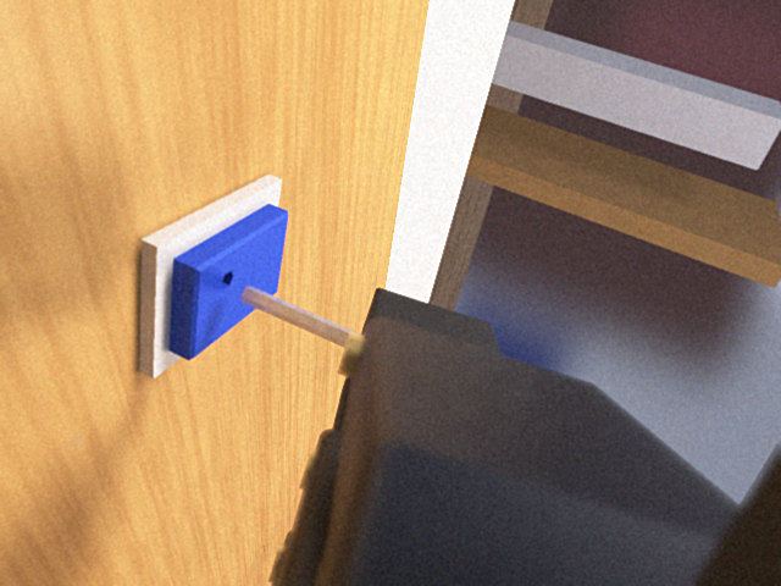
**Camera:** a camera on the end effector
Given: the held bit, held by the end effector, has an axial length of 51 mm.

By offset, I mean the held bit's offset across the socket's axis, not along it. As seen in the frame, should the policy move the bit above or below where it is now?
Above
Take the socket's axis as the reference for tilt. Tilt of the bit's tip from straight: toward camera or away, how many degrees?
Away, 2°
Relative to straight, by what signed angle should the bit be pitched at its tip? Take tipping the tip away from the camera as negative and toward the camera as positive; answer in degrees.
+2°
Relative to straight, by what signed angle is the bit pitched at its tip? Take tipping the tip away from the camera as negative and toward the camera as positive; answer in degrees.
-2°
